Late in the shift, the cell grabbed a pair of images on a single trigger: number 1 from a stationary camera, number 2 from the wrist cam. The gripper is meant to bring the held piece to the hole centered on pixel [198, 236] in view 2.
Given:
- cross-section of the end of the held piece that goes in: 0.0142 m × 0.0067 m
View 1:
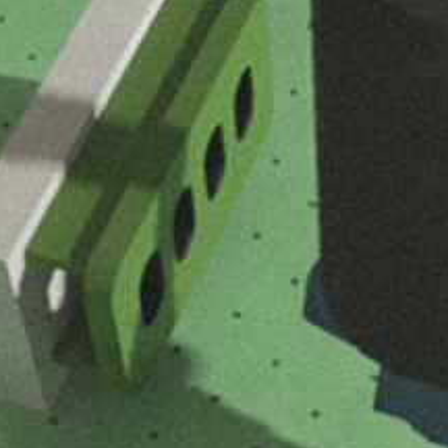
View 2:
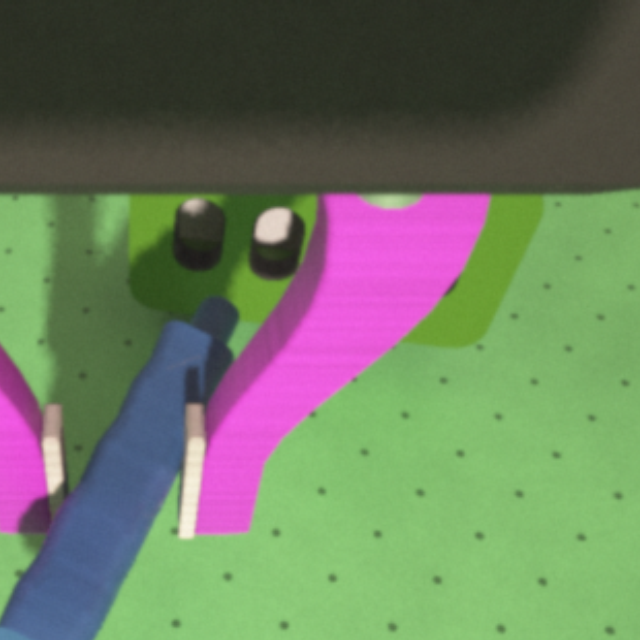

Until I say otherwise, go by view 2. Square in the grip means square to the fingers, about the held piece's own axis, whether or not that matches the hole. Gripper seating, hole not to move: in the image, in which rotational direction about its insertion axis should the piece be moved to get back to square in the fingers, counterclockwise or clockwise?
Counterclockwise

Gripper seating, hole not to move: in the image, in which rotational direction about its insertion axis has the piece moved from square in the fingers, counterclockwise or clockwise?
Clockwise

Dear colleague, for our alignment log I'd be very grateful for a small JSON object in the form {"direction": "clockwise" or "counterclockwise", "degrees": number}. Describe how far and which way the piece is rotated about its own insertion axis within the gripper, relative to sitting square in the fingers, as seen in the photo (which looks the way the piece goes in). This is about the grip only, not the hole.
{"direction": "clockwise", "degrees": 12}

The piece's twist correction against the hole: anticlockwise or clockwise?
The twist correction is anticlockwise.

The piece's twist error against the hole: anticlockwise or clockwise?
The twist error is clockwise.

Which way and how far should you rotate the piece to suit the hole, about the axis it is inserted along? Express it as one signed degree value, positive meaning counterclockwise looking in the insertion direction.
+12°

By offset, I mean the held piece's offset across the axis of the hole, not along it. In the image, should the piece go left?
Yes

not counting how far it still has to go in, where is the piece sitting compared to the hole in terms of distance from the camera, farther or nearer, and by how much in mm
nearer, 5.9 mm

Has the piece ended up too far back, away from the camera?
No

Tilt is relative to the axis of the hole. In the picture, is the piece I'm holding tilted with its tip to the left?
No

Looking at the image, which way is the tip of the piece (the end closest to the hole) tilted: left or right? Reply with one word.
right
